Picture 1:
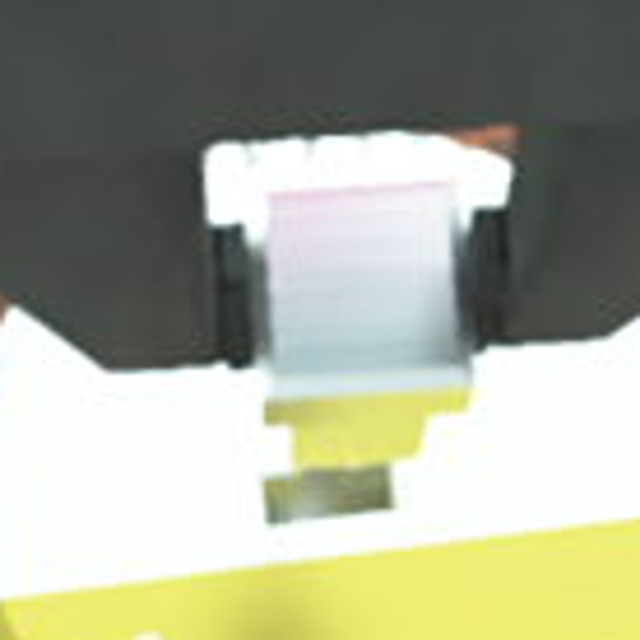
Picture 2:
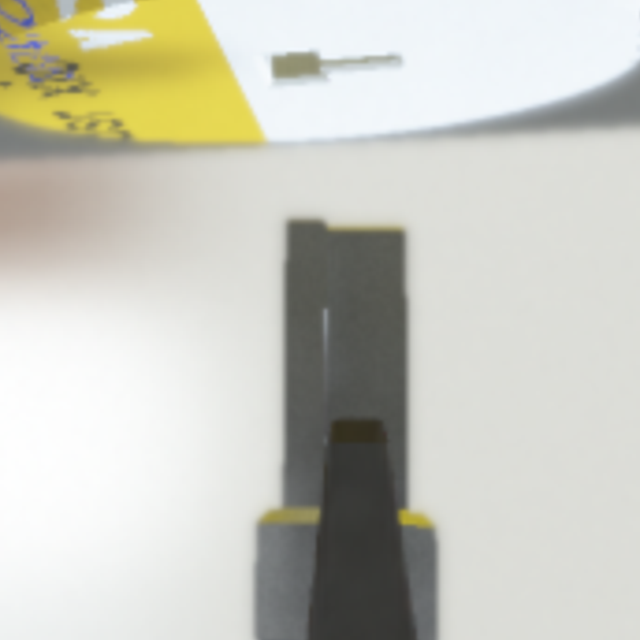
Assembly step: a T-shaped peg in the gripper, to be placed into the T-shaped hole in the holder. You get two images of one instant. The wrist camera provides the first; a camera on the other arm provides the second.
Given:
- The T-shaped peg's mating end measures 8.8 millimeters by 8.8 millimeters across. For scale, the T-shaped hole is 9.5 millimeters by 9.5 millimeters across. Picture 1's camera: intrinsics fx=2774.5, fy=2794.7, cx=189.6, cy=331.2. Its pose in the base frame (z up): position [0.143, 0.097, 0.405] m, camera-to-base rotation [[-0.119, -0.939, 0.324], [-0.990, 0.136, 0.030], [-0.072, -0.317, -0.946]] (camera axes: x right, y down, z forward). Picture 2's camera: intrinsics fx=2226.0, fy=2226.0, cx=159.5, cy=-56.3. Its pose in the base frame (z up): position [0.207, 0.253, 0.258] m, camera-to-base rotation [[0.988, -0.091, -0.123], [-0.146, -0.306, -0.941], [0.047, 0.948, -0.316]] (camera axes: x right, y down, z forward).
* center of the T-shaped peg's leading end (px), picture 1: (350, 401)
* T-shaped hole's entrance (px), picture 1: (322, 454)
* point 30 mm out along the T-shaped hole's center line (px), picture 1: (322, 317)
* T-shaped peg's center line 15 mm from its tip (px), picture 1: (355, 346)
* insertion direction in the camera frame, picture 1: [0.04, 0.32, 0.95]
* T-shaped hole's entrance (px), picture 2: (331, 66)
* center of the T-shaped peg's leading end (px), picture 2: (346, 227)
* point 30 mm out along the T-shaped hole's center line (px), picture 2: (362, 484)
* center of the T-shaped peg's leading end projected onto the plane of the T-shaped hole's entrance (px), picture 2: (335, 72)
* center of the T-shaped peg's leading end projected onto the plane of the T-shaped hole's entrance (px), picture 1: (348, 449)
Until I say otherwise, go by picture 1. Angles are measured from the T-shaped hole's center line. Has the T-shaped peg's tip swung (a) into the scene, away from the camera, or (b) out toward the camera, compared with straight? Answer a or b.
a
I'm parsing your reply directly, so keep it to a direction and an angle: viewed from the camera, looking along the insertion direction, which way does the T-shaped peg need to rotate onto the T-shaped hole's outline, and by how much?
counterclockwise 4°
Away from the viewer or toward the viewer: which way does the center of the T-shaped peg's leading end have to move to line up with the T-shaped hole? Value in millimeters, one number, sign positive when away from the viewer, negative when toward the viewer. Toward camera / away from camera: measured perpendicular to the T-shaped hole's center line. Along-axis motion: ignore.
-0.4
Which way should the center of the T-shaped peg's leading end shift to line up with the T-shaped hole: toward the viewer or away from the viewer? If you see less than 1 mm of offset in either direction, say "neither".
neither
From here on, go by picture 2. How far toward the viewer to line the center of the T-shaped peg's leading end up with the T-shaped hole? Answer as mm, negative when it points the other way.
1.9
